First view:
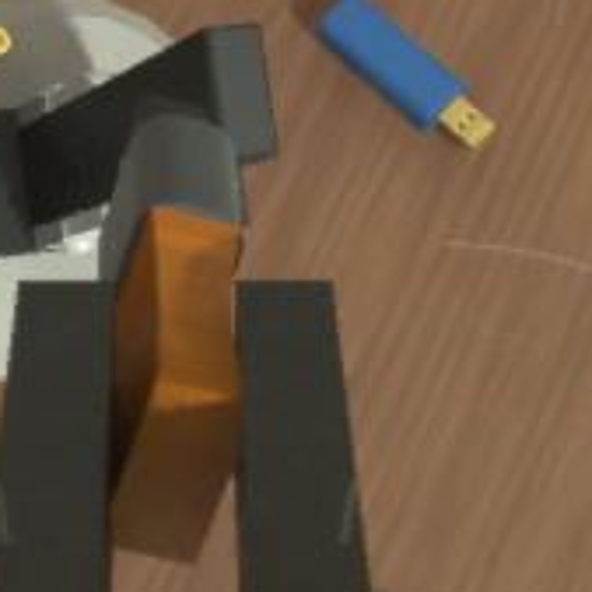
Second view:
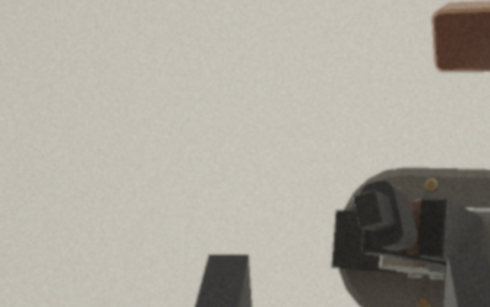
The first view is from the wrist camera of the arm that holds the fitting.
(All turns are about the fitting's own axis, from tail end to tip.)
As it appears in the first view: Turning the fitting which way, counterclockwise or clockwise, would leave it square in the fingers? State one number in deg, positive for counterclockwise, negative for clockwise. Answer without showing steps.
17

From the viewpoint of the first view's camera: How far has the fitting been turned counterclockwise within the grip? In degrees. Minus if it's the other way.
-17

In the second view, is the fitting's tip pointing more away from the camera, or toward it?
toward
